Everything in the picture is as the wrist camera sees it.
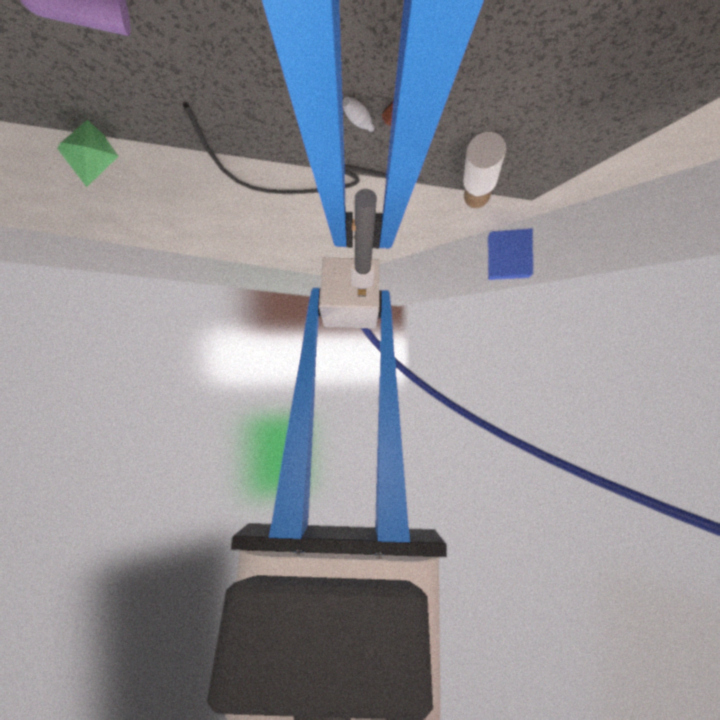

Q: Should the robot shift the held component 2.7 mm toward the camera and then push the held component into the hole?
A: Not yet. That move goes the wrong way. Shift the held component 2.7 mm away from the camera. Then guide it straight in.
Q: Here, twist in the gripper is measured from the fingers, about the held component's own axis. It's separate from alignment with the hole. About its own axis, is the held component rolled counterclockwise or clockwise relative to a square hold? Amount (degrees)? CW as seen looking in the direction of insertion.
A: Hard to tell from this view: probably between 14 deg clockwise and 17 deg counterclockwise. I'd look again from closer, or from another side.
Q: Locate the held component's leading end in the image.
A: (361, 293)
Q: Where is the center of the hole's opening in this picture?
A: (361, 295)
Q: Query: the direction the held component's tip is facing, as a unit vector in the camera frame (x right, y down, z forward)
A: [-0.01, 0.26, 0.97]
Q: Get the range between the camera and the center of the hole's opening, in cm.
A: 17.4 cm
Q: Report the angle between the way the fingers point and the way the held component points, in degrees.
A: 0
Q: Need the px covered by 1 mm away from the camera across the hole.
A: 1.9
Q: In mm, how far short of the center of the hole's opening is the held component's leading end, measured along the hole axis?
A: 7.2 mm
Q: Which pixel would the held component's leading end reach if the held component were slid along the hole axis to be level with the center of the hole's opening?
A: (361, 300)
